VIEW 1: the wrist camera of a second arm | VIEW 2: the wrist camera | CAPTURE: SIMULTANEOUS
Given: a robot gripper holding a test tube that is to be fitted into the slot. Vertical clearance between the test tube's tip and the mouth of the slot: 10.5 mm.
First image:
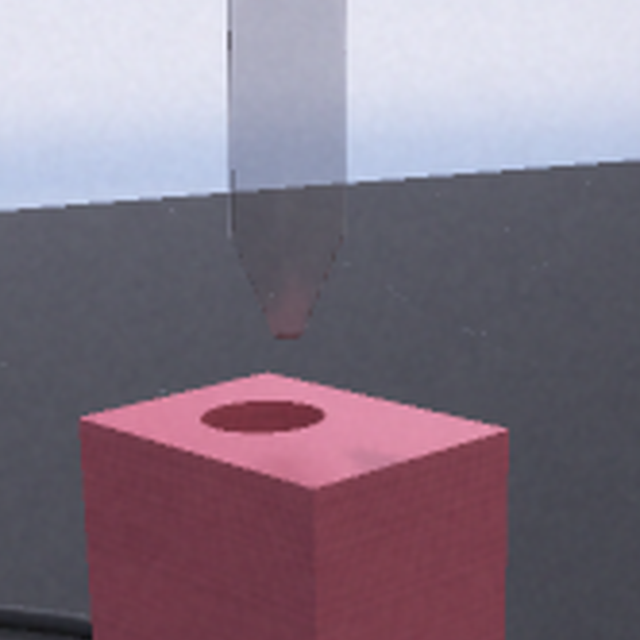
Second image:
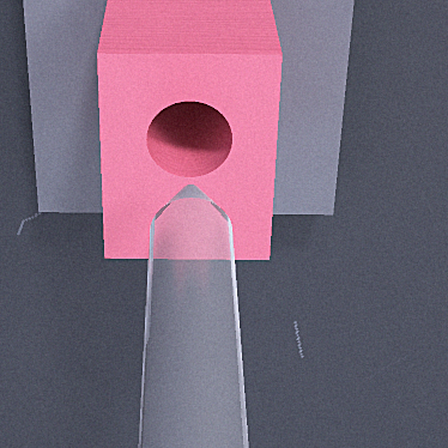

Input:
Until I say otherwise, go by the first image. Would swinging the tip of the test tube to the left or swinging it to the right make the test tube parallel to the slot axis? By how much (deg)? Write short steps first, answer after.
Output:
Tip at (287, 336)
30 mm back along its center line: (286, 71)
If it were straight, that would be at (281, 71)
The difference has a component of 5.0 px to the right
At about 9.01 px/mm, that's 5.0 / 9.01 = 0.6 mm
Its tail end leans asin(0.6 / 30) = 1° that way, so its tip points to the left
Answer: Right, 1 deg

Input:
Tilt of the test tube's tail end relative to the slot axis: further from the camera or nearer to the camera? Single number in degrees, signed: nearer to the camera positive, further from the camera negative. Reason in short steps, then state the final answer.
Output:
If it were straight, the test tube would be seen about 78° from end-on
It's seen about 76° from end-on
Its tail end leans 78 - 76 = 2° nearer to the camera, so its tip points further from the camera
Answer: 2

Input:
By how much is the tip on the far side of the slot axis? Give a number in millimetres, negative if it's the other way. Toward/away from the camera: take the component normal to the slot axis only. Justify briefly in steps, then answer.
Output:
The first image: tip at (287, 336), slot at (263, 416)
The second image: tip at (190, 192), slot at (189, 140)
Let g be the gap along the axis, d the offset away from the first image's camera, and s the offset to the right in the first image
s ≈ 3.1 mm
In the first image it looks 9.3 mm out along the axis: 0.97 g + 0.26 d = 9.3
In the second image it looks 8.8 mm out along the axis: 0.47 g - 0.64 d + 0.61 s = 8.8
Solving: g = 10.4 mm, d = -3.1 mm
Answer: -3.1
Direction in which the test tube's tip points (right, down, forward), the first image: [0.02, 0.94, 0.33]
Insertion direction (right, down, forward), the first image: [0.03, 0.95, 0.31]
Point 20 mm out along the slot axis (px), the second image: (190, 199)
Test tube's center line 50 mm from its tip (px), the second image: (193, 408)
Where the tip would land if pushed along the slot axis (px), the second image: (190, 162)
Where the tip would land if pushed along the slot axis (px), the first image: (289, 422)

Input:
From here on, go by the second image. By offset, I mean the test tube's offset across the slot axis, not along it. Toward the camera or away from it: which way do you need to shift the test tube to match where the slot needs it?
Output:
Toward

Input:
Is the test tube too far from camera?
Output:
Yes
